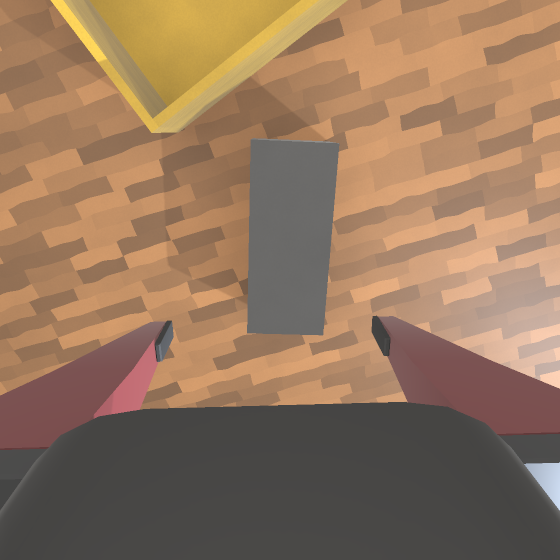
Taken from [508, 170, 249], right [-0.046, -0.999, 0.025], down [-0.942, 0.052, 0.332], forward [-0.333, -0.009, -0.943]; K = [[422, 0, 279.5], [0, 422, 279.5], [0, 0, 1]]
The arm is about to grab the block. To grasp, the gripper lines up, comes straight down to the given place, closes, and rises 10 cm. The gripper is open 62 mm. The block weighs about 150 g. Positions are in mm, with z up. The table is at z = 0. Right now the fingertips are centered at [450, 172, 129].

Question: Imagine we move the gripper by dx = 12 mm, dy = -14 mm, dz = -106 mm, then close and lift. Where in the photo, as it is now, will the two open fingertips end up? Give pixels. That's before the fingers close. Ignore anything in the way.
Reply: [239, 219] and [353, 217]

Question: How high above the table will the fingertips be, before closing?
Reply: 24 mm

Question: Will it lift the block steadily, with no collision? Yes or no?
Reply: Yes

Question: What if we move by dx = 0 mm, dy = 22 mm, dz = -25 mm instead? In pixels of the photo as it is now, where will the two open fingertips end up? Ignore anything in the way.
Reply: [128, 301] and [296, 297]

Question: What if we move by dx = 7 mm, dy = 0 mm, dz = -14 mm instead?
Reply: [179, 291] and [362, 287]
